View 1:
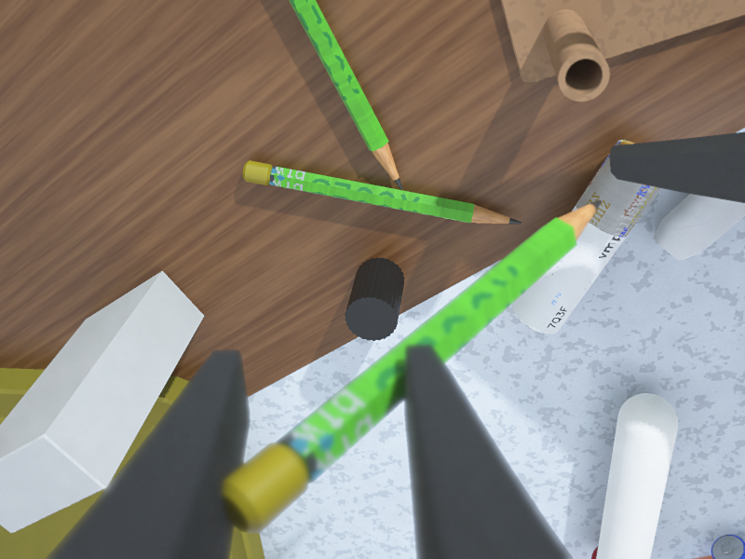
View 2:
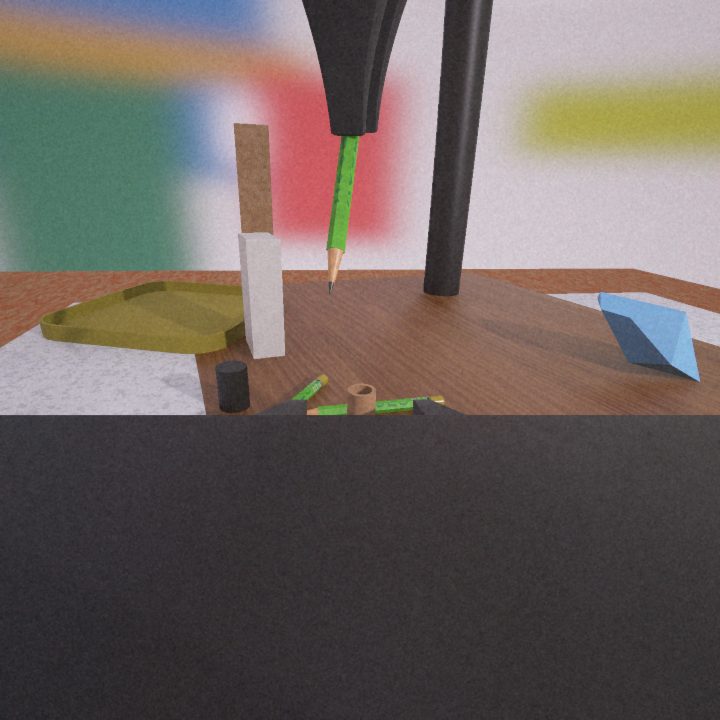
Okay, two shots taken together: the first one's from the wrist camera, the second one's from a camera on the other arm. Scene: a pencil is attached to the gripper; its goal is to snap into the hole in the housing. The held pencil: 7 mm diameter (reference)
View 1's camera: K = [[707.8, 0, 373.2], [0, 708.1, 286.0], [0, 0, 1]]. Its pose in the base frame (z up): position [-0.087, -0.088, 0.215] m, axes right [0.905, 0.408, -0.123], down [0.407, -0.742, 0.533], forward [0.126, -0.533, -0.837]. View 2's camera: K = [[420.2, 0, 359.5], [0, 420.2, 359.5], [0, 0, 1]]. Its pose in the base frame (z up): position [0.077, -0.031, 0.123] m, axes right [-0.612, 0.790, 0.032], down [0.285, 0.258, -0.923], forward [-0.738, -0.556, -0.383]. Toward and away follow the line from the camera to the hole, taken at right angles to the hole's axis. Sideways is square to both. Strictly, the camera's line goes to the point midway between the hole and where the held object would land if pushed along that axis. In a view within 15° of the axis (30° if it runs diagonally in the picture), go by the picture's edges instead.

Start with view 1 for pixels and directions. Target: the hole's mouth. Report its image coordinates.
(583, 77)

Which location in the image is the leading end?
(599, 201)

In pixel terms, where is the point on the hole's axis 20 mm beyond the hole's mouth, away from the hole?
(596, 105)

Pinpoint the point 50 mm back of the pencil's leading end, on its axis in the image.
(452, 327)

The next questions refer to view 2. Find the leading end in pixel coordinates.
(330, 293)

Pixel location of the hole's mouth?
(361, 389)

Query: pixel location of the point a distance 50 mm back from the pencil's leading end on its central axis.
(345, 170)

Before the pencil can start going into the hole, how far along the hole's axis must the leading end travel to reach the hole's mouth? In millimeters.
38 mm

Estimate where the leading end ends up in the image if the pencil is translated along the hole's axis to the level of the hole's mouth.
(329, 385)

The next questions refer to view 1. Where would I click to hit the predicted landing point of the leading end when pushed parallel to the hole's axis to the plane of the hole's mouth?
(576, 132)

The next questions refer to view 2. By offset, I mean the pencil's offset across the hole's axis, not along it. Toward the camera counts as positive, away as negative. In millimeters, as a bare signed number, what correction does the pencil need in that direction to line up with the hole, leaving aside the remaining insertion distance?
3

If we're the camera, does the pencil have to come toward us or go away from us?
toward us

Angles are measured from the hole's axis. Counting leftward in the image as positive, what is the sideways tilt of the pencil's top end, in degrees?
-6°

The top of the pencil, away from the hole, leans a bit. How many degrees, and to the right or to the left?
6° to the right

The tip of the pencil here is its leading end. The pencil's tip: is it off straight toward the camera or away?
Toward, by 32°.
